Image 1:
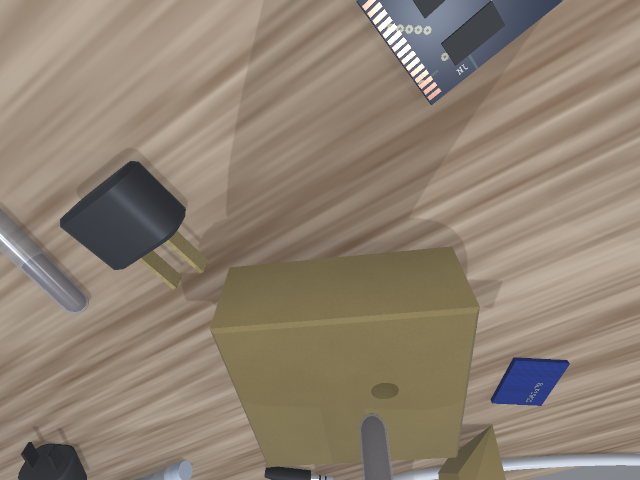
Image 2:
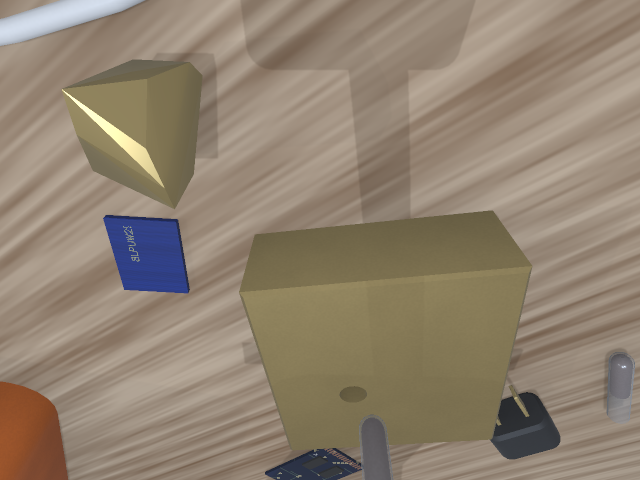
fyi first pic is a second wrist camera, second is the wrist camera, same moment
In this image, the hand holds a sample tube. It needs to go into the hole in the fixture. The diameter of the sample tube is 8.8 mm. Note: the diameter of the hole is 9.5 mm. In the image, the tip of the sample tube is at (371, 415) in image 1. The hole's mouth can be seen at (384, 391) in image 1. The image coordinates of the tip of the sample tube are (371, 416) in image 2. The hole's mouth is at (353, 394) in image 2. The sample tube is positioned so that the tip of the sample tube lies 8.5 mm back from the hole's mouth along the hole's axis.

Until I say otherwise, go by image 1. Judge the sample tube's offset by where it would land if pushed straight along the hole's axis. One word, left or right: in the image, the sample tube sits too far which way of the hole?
left

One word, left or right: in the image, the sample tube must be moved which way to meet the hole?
right

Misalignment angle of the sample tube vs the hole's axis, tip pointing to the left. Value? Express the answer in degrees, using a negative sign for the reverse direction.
0
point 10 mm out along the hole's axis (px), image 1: (388, 419)
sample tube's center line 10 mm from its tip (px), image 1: (374, 446)
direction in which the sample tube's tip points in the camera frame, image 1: [0.01, -0.57, 0.82]
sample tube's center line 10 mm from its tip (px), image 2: (374, 447)
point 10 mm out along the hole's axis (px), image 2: (355, 422)
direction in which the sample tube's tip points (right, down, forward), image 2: [0.01, -0.56, 0.83]
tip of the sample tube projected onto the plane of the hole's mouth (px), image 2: (369, 393)
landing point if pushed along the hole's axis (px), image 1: (369, 392)

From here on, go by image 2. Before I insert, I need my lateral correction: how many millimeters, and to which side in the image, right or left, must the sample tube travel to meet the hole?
5 mm, left

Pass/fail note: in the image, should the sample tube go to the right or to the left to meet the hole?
To the left

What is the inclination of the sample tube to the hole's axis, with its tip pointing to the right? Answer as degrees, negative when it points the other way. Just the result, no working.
0
